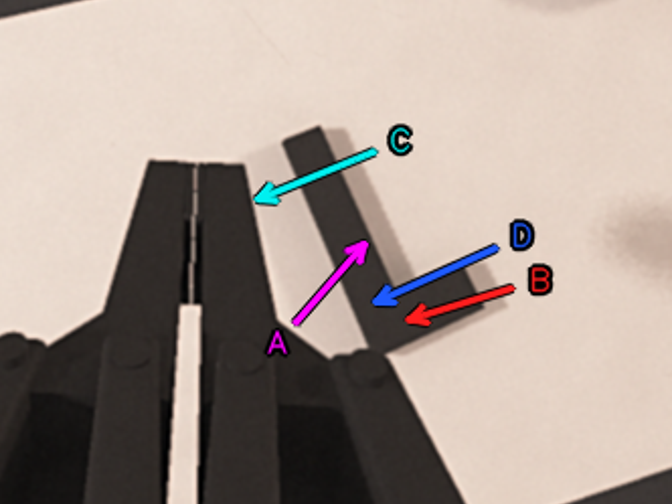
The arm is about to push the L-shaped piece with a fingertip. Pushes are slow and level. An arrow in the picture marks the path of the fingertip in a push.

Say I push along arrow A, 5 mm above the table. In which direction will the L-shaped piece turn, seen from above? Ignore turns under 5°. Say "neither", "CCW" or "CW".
neither
